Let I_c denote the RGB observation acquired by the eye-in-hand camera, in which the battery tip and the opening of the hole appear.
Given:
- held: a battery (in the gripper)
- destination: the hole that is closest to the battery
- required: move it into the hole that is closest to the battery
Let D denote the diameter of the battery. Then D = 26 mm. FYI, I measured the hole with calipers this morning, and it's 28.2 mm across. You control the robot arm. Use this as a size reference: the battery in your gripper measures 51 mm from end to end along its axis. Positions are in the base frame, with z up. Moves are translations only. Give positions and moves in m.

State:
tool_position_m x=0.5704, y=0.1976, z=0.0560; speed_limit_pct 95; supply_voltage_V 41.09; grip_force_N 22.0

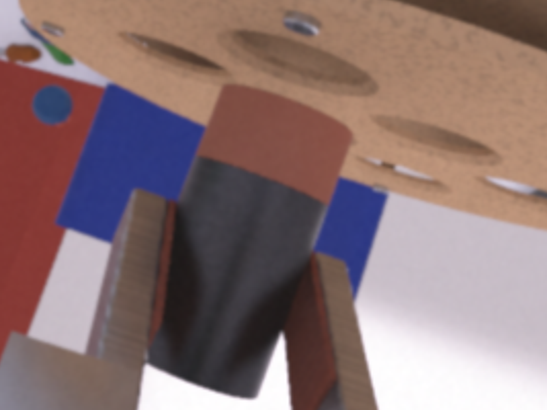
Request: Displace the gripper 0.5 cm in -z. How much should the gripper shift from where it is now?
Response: x=0.0000, y=0.0000, z=-0.0050
